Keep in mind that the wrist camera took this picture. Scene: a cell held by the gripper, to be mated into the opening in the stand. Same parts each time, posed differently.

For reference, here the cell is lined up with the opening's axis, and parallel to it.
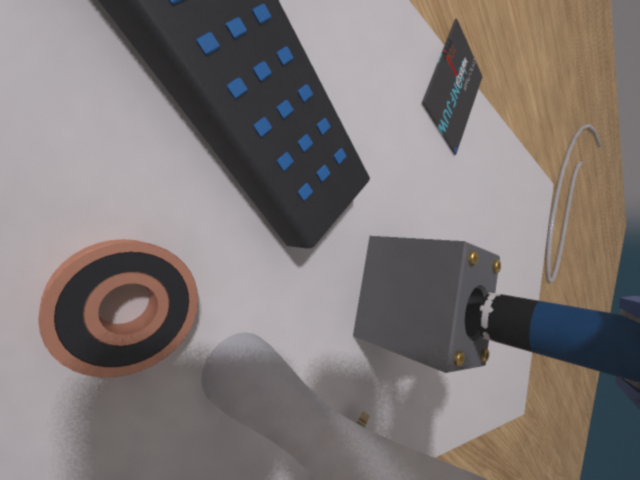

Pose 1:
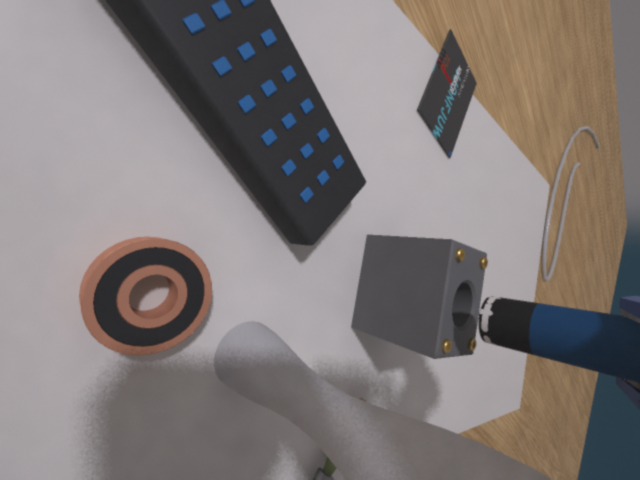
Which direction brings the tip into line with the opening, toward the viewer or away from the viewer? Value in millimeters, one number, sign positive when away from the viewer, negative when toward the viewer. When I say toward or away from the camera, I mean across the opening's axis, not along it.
5.8

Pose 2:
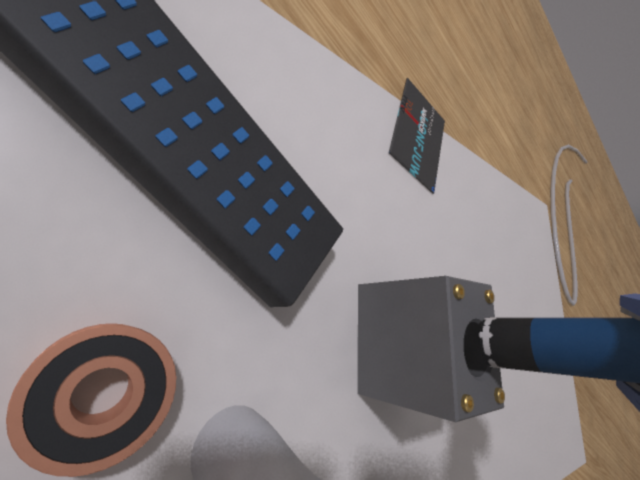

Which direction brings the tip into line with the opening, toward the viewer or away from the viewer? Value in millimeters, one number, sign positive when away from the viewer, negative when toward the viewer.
-5.6

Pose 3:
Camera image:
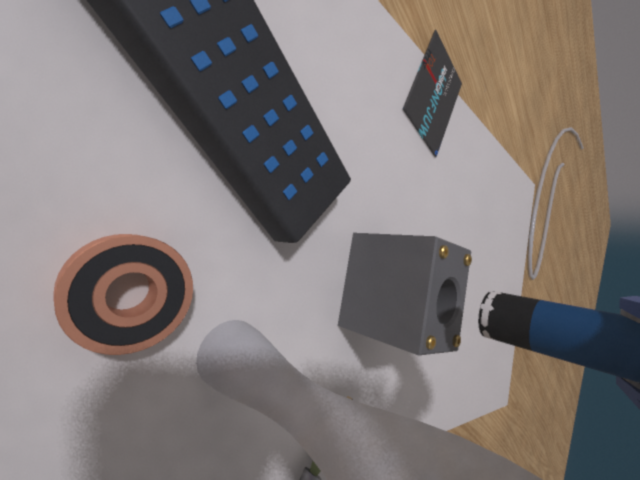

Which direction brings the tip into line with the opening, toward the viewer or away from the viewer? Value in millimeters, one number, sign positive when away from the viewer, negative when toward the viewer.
3.0

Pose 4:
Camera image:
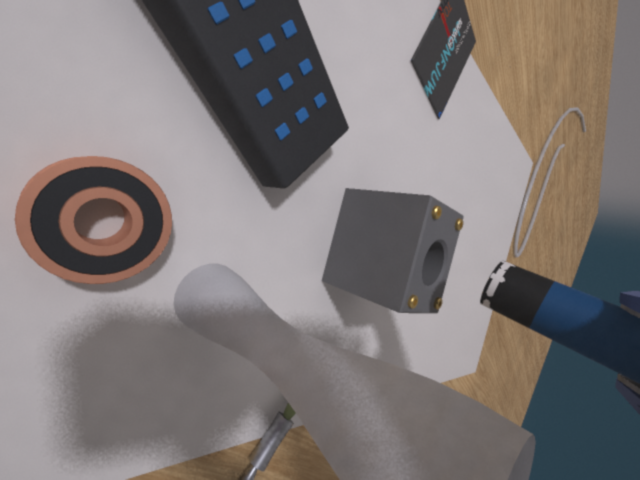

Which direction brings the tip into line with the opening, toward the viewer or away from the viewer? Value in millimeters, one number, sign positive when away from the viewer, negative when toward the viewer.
3.3

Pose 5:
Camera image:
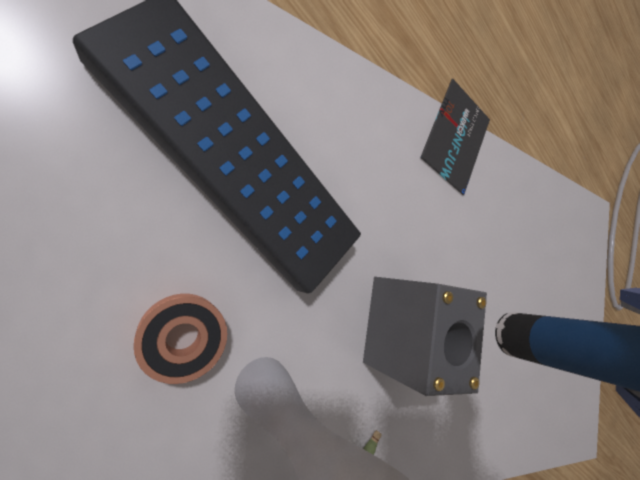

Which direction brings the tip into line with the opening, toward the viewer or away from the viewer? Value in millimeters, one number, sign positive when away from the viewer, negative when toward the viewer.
-6.3

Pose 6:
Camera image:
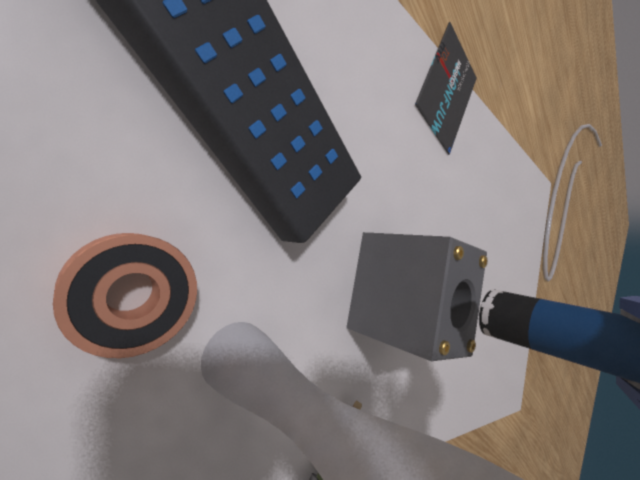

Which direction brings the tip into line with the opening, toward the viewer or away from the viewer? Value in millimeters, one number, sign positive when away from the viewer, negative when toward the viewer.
-0.1

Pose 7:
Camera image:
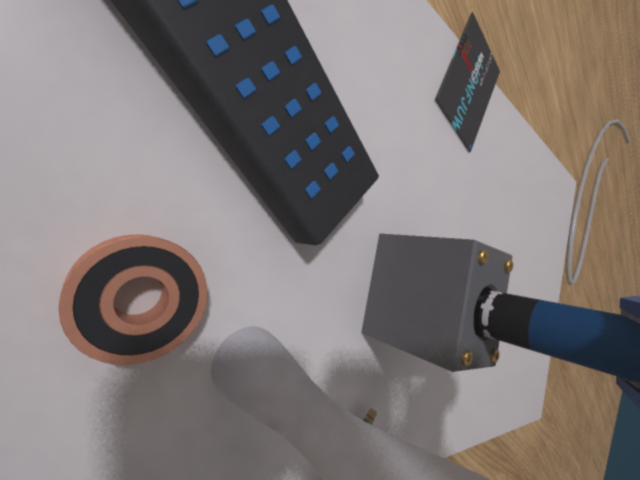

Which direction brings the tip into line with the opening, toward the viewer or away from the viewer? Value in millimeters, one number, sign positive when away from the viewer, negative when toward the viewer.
-0.8
